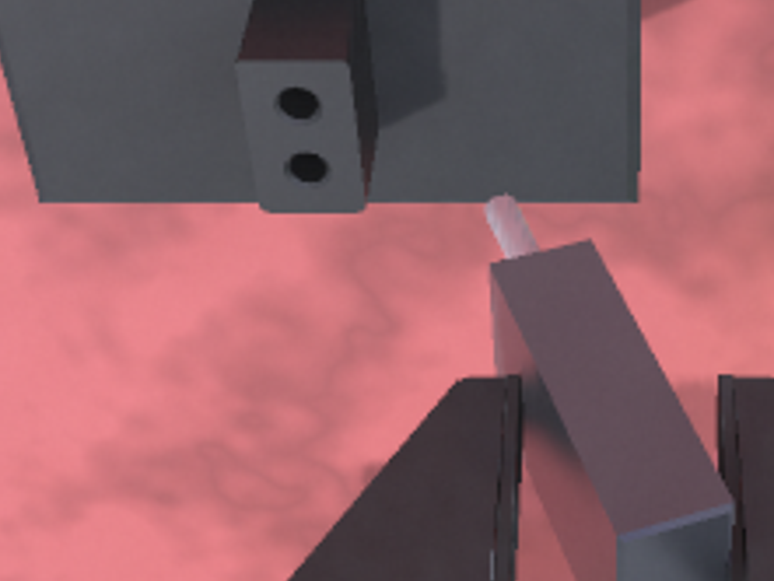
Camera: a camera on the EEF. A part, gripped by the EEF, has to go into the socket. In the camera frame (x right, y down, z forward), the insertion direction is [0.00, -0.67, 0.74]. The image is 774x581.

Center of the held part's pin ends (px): x=502, y=240
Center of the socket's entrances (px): x=302, y=139
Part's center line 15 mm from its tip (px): x=584, y=407
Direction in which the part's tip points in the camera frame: [-0.35, -0.63, 0.69]
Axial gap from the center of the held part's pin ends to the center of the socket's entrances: 6.6 mm
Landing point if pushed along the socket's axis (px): x=507, y=171
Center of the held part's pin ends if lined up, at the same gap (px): x=288, y=207
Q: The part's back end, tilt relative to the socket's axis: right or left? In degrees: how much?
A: Right, 20.0 deg
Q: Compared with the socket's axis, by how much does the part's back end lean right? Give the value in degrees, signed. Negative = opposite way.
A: 20.0
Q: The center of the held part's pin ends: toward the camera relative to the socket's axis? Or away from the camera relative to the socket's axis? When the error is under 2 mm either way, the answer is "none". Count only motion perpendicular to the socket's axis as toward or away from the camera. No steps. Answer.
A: none
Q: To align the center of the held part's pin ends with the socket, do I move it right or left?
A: Left
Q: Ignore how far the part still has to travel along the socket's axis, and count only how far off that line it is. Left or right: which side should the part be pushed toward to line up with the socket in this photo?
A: left
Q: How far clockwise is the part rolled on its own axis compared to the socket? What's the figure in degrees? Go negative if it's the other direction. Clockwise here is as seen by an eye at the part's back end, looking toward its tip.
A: 0.0
